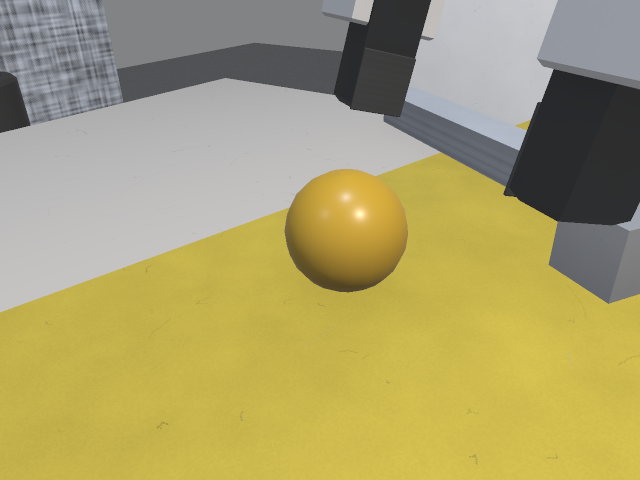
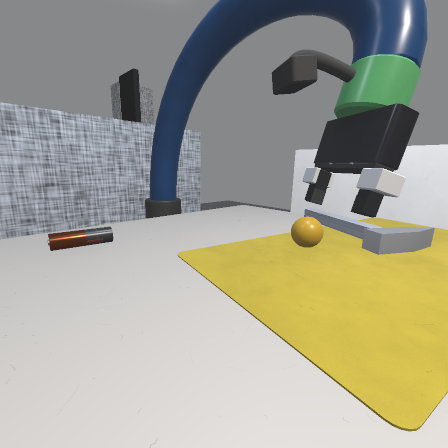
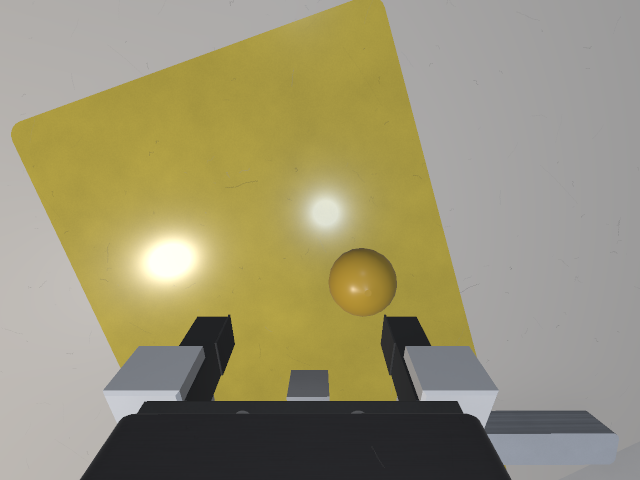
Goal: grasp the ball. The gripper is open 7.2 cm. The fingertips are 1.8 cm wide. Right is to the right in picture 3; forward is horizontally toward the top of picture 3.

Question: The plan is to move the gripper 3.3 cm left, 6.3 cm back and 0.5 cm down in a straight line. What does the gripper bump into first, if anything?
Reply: Nothing
